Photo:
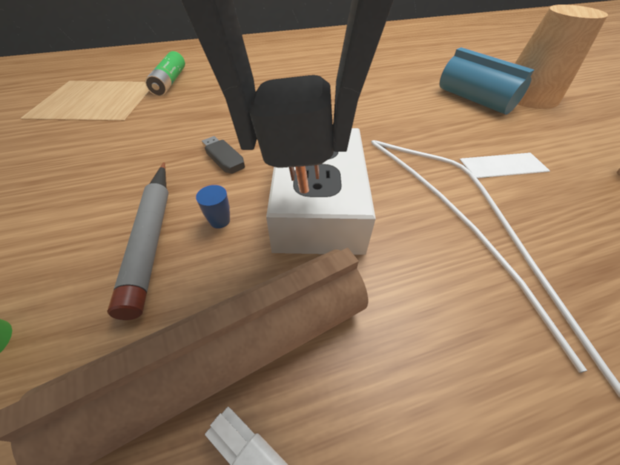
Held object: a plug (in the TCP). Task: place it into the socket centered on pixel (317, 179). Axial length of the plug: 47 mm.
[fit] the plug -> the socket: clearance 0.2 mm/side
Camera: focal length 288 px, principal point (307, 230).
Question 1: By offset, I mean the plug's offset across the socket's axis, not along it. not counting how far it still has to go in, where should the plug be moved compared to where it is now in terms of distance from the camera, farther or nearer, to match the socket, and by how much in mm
farther, 19 mm

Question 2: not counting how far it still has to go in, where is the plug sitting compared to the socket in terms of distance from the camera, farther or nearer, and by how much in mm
nearer, 19 mm

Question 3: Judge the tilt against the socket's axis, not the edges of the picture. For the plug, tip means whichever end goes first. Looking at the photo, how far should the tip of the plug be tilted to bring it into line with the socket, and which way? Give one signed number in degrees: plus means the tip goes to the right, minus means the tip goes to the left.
-7.3°

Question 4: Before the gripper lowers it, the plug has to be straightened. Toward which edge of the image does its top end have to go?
Right

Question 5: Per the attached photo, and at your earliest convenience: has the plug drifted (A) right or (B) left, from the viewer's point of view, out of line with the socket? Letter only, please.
B

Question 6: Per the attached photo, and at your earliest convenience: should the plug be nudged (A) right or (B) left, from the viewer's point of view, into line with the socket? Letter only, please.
A

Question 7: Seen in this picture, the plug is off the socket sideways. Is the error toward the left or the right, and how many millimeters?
Toward the left, 7 mm
